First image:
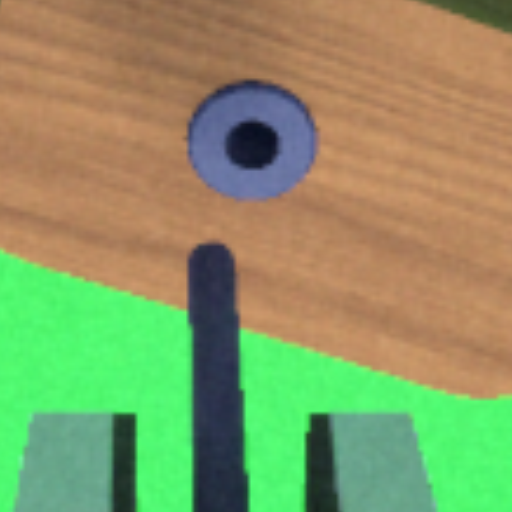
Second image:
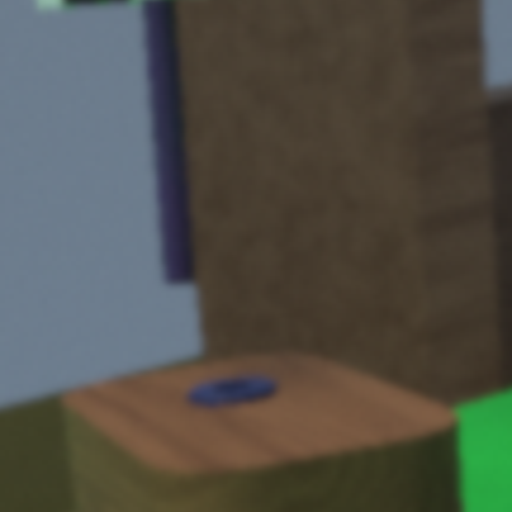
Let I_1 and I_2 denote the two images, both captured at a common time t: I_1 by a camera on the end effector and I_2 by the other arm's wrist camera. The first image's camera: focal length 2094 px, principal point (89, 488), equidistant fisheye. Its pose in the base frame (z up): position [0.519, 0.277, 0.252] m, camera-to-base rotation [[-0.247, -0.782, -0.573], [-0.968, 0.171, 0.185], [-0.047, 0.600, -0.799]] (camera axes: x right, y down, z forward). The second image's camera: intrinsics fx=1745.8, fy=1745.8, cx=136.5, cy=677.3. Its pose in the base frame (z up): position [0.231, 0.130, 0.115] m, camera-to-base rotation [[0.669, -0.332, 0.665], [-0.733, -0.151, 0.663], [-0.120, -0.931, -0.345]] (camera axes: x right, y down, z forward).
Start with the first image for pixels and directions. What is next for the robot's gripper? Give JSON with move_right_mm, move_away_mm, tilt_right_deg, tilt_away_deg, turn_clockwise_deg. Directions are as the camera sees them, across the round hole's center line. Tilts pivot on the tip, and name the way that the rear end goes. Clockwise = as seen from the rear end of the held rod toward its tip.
{"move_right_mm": 4.2, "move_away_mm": -4.2, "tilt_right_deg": -1, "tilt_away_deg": 2, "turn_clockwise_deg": 0}
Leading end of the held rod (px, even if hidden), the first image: (211, 260)
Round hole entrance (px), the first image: (252, 145)
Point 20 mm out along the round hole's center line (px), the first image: (256, 245)
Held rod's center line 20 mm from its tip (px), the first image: (215, 370)
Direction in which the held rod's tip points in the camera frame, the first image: [0.03, -0.57, 0.82]
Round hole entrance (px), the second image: (232, 386)
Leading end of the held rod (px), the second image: (179, 283)
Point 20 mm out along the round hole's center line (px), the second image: (217, 246)
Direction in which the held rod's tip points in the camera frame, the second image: [0.08, 0.94, 0.34]
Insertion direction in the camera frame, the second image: [0.12, 0.93, 0.35]
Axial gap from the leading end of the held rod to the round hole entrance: 1.54 cm
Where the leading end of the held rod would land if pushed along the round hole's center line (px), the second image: (191, 390)
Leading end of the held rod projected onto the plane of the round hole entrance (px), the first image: (211, 183)
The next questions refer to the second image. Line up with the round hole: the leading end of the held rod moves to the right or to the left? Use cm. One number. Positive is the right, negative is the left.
0.60
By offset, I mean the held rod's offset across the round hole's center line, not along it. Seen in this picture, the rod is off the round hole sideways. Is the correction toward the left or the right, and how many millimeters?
Toward the right, 6.0 mm
